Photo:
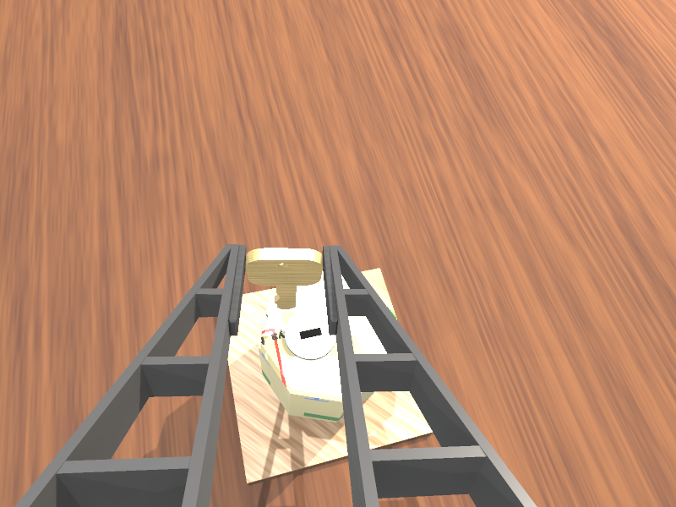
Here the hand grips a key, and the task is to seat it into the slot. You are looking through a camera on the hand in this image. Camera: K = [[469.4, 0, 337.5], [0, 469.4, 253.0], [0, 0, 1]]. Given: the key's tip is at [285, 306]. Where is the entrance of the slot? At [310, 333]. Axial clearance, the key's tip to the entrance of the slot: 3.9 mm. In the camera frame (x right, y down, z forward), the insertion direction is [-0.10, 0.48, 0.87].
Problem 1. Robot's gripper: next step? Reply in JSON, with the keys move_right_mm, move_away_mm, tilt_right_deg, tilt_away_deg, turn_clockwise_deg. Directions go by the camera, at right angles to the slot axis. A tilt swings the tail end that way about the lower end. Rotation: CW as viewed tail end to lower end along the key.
{"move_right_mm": 10.9, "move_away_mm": -9.3, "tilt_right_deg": 0, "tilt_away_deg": 6, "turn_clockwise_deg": -12}
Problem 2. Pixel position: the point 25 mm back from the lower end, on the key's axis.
[284, 285]
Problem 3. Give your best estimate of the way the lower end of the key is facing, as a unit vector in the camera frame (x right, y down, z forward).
[-0.10, 0.39, 0.92]
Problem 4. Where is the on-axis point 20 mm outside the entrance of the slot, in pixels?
[313, 315]
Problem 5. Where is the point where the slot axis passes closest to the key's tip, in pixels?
[311, 330]
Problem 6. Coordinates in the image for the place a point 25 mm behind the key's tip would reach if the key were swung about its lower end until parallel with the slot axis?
[285, 279]
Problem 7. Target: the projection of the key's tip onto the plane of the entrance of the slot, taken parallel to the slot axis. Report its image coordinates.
[285, 309]
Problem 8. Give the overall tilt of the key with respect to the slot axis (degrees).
5.7
